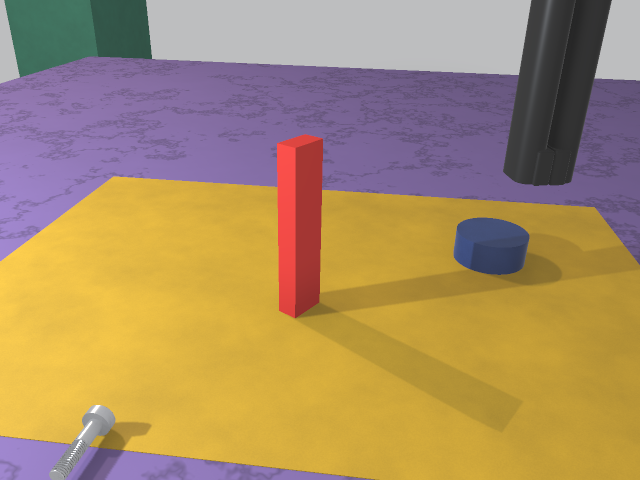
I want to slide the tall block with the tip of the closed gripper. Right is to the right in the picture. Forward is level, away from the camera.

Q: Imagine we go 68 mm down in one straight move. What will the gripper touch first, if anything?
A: Nothing
